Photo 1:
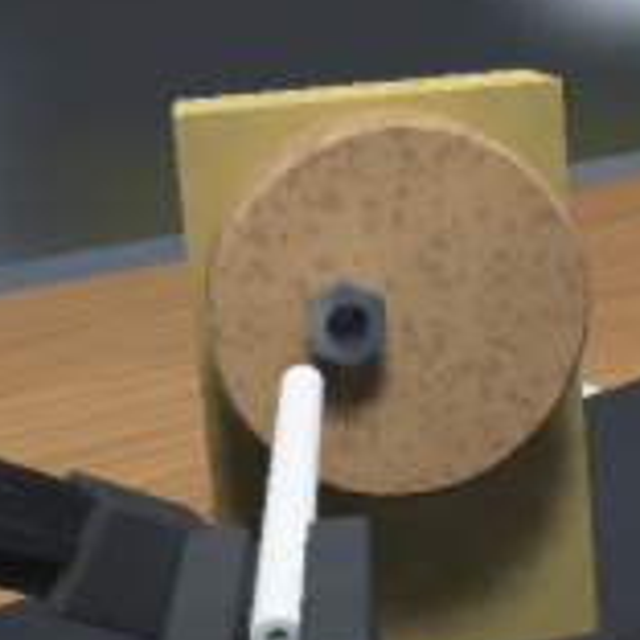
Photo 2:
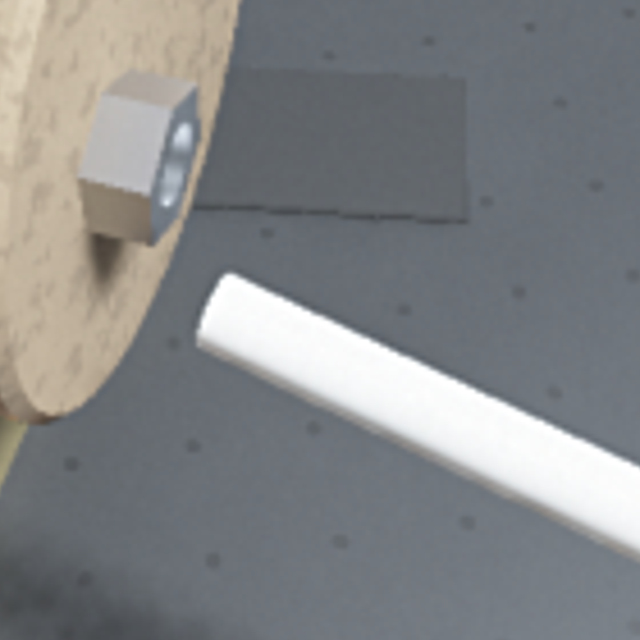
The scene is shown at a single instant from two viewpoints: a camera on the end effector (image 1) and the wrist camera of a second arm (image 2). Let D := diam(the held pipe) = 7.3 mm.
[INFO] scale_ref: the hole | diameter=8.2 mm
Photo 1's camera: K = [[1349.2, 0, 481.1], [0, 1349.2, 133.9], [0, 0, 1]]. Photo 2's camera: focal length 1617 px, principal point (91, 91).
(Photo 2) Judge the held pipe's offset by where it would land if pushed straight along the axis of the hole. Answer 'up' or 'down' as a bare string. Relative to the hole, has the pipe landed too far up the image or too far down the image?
down

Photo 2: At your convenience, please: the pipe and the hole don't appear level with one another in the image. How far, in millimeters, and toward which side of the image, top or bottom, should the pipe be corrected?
Toward the top, 12.5 mm

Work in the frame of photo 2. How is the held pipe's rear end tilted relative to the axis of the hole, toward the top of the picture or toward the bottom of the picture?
down

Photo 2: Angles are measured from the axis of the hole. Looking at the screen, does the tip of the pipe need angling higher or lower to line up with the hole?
Lower

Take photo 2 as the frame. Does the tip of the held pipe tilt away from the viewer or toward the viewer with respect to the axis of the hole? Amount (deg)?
toward, 3 deg
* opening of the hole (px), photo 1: (348, 325)
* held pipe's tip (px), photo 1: (302, 385)
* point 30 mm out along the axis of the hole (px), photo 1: (368, 370)
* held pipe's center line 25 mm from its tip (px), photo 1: (295, 453)
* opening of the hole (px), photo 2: (176, 164)
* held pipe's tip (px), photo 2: (213, 310)
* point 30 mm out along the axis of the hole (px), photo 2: (492, 242)
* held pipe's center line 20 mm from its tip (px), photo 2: (411, 405)
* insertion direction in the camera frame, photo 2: [-0.93, -0.22, 0.29]
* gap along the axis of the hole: 6.6 mm
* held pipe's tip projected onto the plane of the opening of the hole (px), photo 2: (147, 292)
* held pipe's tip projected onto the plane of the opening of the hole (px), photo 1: (299, 374)
